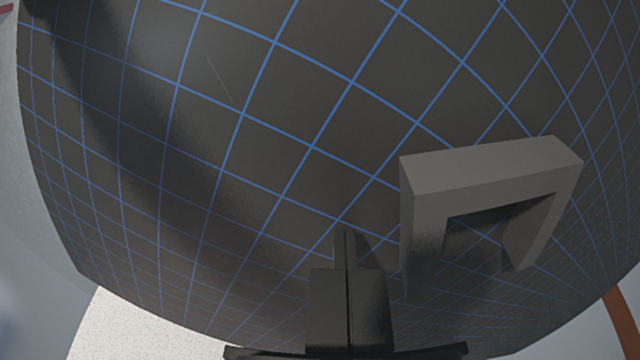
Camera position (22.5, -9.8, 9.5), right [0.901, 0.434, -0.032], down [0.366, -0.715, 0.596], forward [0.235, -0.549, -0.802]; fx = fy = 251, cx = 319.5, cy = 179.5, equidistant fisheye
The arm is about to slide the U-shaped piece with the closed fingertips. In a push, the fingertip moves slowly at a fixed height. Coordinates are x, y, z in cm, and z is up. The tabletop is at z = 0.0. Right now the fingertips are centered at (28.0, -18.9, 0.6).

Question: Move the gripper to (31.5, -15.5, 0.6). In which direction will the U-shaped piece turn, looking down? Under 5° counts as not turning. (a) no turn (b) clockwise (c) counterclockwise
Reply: a

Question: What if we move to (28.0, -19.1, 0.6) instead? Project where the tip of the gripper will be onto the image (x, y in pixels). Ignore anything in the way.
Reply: (342, 240)

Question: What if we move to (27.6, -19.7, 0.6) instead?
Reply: (329, 244)

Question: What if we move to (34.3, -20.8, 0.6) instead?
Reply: (407, 278)

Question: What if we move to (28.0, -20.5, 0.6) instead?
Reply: (330, 254)
